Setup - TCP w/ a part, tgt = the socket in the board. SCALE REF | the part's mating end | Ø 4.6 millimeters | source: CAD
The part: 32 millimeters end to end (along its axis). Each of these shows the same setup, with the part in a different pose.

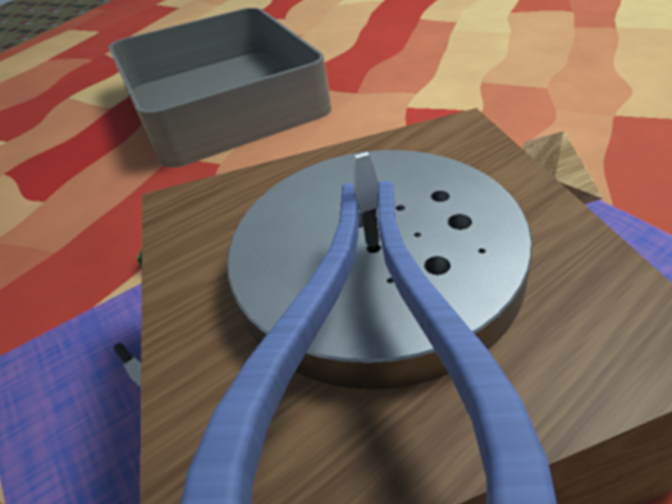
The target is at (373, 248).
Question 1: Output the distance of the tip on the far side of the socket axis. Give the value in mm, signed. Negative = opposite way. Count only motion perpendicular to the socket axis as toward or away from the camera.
0.0
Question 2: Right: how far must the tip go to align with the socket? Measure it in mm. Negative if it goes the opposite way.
+0.1
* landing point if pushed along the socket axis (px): (373, 248)
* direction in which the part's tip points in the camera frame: [0.08, 0.75, 0.65]

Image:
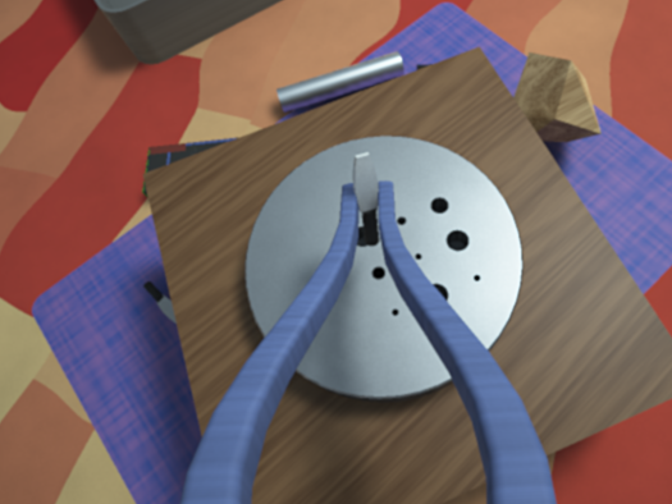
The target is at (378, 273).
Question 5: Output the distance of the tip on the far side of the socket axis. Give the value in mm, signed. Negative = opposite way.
+3.4
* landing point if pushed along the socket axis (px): (378, 263)
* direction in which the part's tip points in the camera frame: [0.08, 0.75, 0.65]

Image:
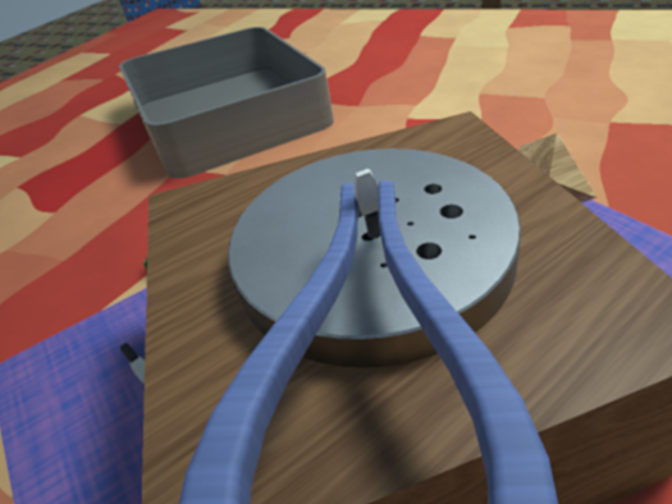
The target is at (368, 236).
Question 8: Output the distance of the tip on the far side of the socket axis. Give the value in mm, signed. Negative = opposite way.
-2.5
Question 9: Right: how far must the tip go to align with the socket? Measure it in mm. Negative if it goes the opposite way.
-2.3
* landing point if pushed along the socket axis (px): (375, 240)
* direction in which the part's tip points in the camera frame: [0.10, 0.52, 0.85]

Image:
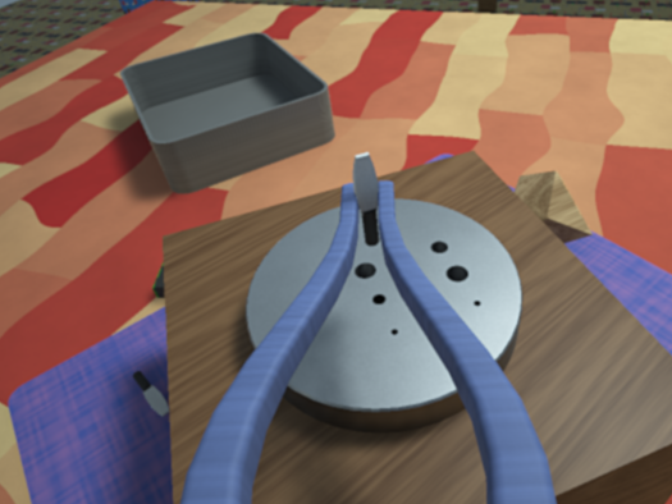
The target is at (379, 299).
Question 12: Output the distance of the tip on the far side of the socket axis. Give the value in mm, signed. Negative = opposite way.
0.0
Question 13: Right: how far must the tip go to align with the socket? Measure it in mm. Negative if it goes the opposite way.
0.0
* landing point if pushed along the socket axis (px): (379, 299)
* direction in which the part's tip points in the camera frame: [0.08, 0.75, 0.65]

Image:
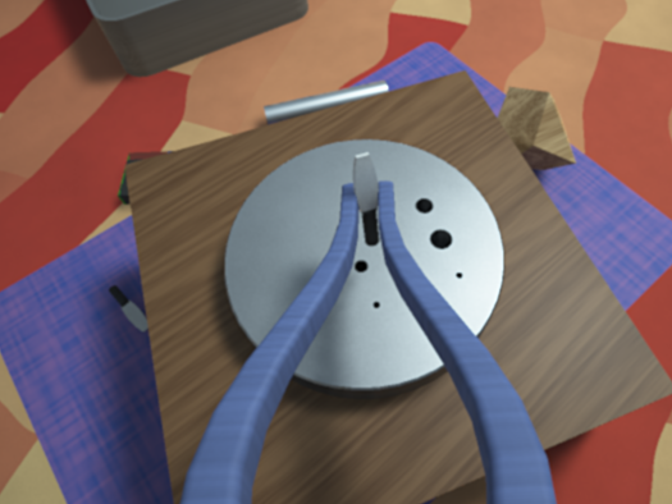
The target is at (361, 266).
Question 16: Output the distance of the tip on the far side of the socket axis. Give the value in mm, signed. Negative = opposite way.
-0.5
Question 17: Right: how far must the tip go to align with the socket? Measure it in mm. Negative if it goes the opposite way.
-4.1
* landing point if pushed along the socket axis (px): (373, 266)
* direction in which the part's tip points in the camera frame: [0.08, 0.75, 0.65]

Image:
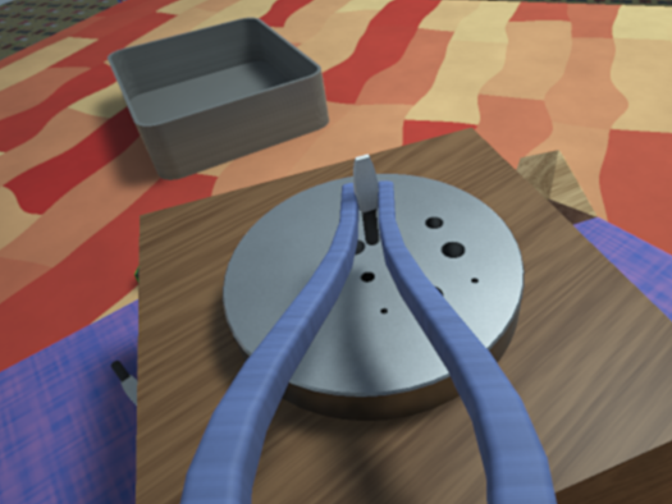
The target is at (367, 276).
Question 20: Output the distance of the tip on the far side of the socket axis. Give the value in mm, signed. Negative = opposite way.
+5.2
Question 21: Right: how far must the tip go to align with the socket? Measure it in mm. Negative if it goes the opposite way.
-2.9
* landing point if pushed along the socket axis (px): (375, 264)
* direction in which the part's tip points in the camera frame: [0.08, 0.73, 0.68]

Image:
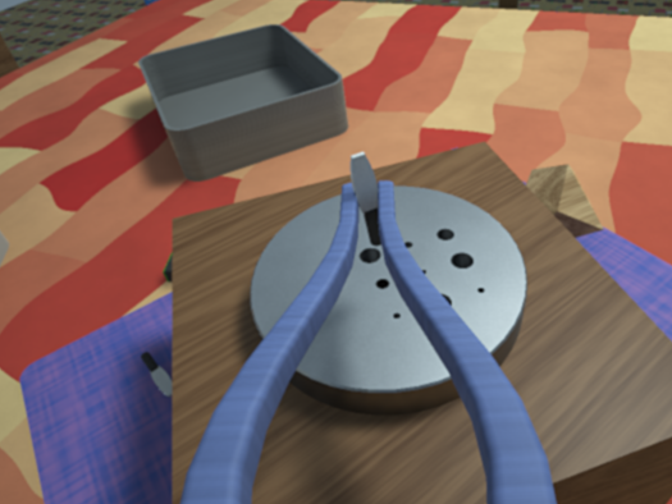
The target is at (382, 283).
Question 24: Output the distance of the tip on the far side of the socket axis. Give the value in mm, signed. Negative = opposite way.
-3.7
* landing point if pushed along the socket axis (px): (382, 291)
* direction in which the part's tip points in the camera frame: [0.17, 0.75, 0.64]

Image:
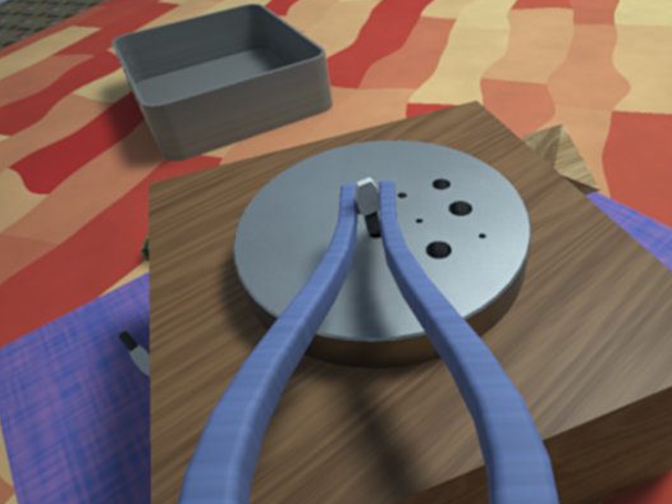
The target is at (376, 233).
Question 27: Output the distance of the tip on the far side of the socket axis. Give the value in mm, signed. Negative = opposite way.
+1.8
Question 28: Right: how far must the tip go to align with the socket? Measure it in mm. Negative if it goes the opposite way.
+0.7
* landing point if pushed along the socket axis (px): (373, 230)
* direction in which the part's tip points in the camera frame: [0.07, 0.39, 0.92]
